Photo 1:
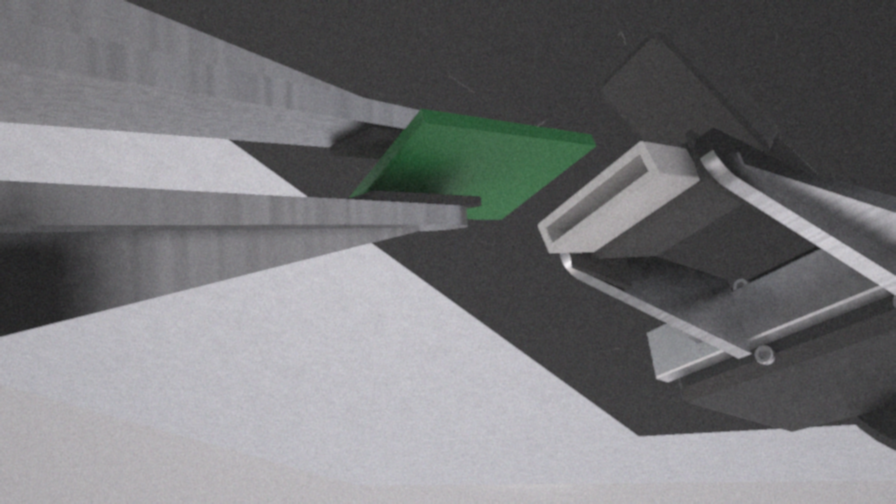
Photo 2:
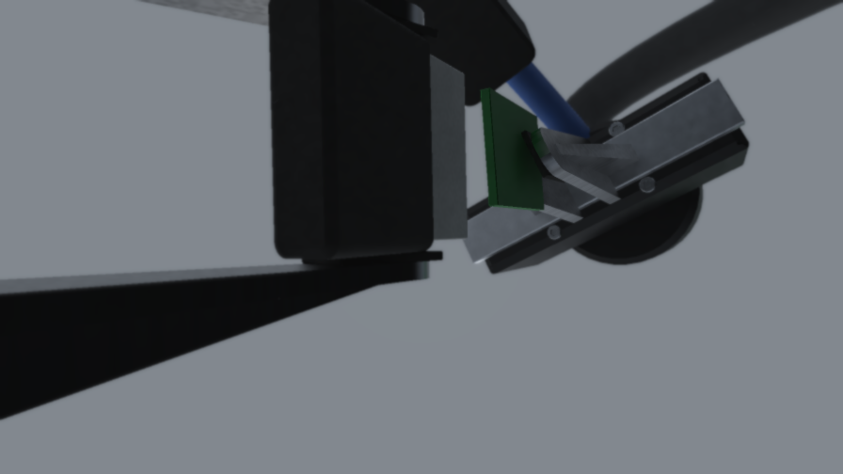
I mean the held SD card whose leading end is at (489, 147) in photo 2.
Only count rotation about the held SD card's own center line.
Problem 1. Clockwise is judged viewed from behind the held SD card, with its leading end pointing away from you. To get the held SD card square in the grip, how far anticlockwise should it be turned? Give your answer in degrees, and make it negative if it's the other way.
-22

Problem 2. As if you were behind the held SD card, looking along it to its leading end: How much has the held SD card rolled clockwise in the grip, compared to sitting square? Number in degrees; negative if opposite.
-22

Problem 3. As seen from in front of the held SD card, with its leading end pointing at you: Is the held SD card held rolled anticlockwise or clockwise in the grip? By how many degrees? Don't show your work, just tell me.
22° clockwise

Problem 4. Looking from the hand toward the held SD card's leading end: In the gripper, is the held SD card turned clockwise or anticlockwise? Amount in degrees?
22° anticlockwise
